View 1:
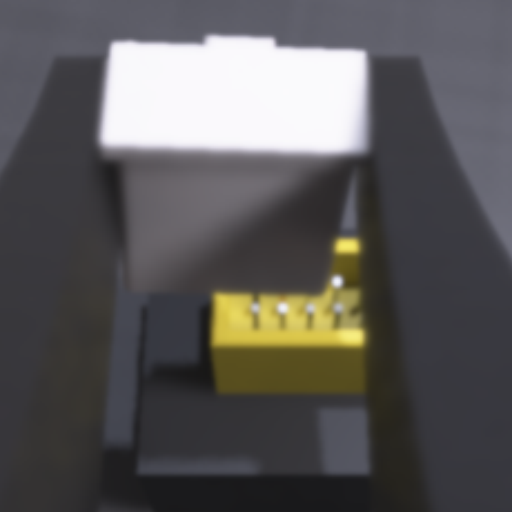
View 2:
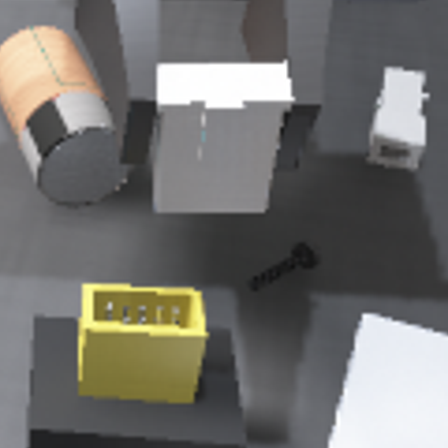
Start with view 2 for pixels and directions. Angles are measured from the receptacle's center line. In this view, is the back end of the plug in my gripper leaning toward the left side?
Yes
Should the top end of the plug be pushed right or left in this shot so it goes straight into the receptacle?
Right.
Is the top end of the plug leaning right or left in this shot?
Left.
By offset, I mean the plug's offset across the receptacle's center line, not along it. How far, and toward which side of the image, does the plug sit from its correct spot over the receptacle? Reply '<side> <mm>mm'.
right 7mm
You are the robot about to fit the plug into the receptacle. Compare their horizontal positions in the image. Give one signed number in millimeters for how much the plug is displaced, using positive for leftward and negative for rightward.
-7 mm
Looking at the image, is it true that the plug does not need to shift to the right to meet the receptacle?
Yes
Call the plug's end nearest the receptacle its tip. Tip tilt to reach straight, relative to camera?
6° toward the camera.
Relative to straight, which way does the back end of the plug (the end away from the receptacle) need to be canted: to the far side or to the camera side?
Far side
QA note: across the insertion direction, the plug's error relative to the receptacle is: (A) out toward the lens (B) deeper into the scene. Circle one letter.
B
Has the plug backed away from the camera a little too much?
Yes
